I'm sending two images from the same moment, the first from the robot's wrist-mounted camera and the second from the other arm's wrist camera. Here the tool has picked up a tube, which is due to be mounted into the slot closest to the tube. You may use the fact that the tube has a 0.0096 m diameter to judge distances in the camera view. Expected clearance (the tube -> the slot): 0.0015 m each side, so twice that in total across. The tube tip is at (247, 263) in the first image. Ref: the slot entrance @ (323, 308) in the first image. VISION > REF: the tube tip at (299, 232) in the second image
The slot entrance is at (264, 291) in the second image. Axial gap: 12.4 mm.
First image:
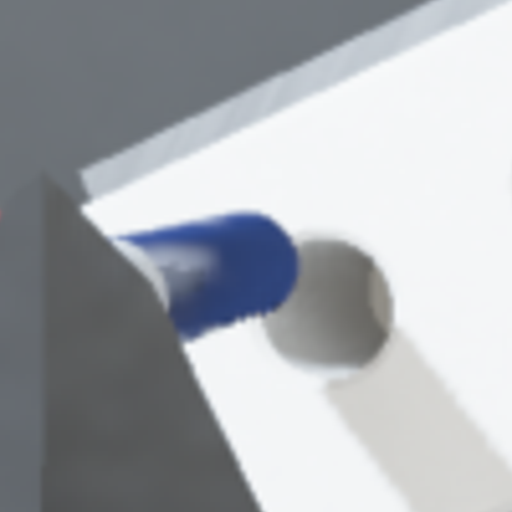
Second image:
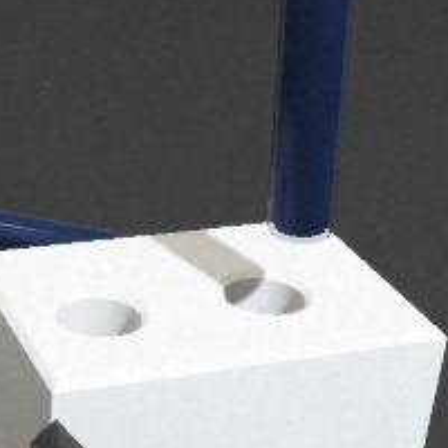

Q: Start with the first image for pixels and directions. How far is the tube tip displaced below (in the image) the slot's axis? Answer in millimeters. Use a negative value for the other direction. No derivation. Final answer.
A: -4.8
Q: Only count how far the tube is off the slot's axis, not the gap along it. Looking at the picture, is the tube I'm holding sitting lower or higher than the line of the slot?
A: higher
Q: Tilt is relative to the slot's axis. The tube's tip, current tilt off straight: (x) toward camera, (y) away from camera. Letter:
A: y
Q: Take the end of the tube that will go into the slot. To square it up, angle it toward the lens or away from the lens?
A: Toward the lens
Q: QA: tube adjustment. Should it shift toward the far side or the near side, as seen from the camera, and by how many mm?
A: Near side, 2.6 mm
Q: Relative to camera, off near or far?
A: Far
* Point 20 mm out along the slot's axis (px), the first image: (259, 319)
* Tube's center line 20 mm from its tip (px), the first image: (190, 279)
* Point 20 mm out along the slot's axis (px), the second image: (282, 169)
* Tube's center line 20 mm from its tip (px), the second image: (309, 98)
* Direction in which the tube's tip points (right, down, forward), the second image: [0.00, 0.88, 0.48]
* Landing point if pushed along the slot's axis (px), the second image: (288, 307)
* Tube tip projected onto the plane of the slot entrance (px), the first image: (287, 258)
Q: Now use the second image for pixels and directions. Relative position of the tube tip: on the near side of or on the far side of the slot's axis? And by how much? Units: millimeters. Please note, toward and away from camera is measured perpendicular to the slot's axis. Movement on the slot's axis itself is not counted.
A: Near side, 4.0 mm
